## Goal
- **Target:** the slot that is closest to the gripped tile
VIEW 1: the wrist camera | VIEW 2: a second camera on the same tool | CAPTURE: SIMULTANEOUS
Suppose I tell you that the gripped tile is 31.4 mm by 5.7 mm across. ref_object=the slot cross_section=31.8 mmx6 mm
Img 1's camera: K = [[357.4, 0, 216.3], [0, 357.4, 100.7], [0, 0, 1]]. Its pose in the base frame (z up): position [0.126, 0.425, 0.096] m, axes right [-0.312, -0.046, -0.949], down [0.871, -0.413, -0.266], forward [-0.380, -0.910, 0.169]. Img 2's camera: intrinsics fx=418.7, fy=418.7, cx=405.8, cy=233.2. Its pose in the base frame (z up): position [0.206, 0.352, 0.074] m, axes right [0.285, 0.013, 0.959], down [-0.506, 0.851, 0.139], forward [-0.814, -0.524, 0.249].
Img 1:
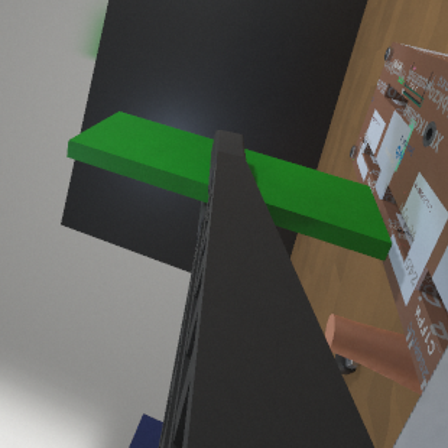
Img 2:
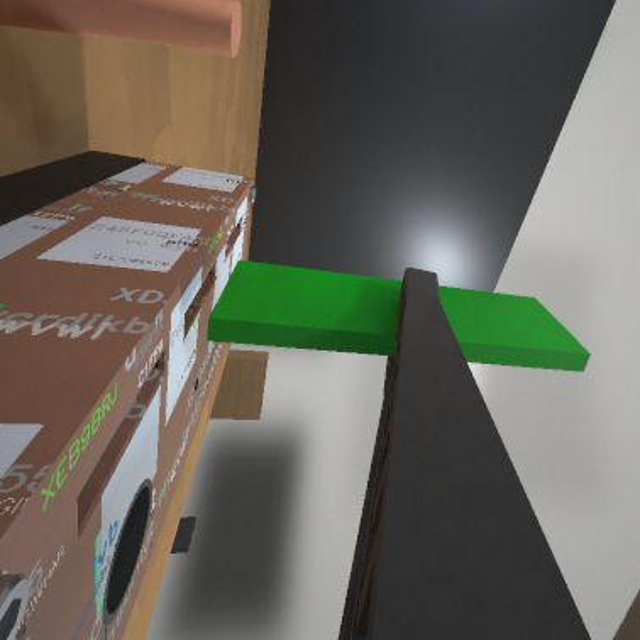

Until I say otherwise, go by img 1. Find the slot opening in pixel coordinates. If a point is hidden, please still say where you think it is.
[394, 216]
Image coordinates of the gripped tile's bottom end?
[376, 218]
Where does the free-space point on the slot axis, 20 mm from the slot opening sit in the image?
[328, 196]
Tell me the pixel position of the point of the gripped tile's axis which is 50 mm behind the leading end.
[218, 169]
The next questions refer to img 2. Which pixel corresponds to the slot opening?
[203, 292]
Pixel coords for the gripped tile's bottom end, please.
[224, 295]
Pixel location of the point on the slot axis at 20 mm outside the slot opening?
[286, 300]
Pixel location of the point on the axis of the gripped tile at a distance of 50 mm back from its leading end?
[417, 315]
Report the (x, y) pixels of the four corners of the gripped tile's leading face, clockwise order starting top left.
[238, 259], [236, 278], [206, 340], [208, 317]
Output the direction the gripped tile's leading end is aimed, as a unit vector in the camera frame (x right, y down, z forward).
[-0.96, -0.15, -0.24]
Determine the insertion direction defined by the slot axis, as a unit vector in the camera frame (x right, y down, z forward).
[-0.96, -0.14, -0.25]
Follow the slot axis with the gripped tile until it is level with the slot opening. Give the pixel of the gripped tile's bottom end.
[201, 292]
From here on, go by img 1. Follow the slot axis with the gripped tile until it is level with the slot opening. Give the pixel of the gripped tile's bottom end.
[394, 224]
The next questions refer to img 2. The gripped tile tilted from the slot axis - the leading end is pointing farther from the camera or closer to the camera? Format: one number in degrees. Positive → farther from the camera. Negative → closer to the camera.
+1
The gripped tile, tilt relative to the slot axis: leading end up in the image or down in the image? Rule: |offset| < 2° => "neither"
neither
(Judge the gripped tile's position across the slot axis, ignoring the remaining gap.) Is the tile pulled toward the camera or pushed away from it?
pulled
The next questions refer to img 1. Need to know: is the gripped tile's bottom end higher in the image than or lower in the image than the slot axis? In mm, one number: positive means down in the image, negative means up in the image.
+2
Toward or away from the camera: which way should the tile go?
Away from the camera
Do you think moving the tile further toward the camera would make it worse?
Yes
